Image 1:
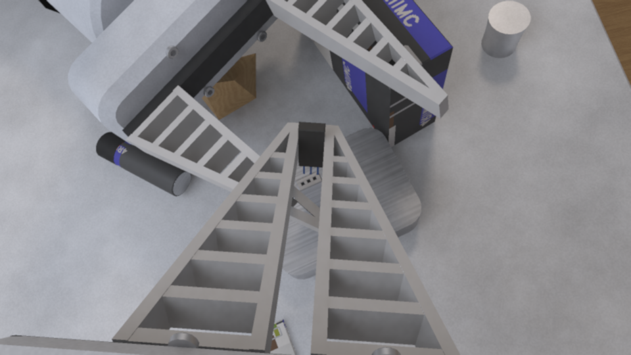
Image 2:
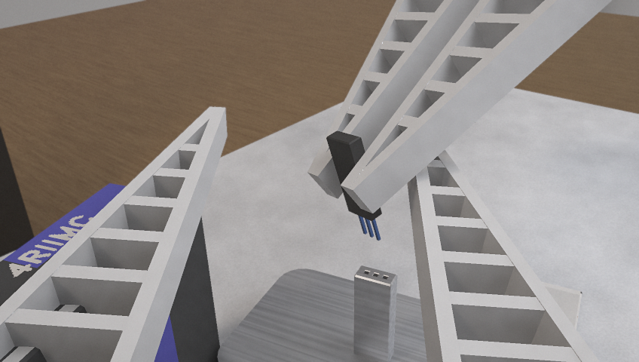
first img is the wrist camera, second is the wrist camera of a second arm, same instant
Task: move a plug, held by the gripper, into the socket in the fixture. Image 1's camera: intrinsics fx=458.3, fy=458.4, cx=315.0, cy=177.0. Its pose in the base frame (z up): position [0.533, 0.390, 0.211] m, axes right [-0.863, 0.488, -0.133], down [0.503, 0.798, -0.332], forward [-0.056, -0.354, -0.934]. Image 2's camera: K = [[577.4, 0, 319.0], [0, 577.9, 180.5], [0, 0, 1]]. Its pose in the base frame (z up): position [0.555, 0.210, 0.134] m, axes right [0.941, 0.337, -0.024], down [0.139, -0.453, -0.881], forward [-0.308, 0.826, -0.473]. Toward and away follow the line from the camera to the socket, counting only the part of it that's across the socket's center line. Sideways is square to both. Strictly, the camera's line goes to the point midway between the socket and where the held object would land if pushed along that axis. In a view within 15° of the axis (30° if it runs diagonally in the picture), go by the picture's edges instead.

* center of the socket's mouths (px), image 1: (308, 180)
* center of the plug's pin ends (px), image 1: (310, 173)
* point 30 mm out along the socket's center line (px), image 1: (295, 151)
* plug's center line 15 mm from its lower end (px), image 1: (311, 150)
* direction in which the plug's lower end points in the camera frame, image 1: [-0.02, 0.52, 0.86]
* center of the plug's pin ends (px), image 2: (372, 236)
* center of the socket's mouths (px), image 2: (375, 274)
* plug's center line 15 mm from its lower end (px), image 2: (357, 186)
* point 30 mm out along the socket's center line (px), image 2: (378, 170)
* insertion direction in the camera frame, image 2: [0.02, 0.88, 0.47]
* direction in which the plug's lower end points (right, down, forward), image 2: [0.27, 0.84, 0.47]
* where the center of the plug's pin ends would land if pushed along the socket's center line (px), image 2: (371, 269)
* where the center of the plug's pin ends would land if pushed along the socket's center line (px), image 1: (314, 182)

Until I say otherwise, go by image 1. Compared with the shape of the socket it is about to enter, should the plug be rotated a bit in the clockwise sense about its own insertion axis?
No

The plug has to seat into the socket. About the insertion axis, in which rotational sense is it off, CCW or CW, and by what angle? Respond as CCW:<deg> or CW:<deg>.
CW:26

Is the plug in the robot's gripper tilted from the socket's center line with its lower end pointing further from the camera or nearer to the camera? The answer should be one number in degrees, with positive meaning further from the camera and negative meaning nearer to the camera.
-8

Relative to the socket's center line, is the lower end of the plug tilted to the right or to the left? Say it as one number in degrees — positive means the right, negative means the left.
-13

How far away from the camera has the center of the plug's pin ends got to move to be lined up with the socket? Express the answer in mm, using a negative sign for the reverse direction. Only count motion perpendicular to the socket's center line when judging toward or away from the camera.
1.6

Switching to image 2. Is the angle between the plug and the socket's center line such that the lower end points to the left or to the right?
right

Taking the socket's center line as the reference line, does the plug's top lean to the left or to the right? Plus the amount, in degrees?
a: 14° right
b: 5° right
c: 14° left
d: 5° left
c
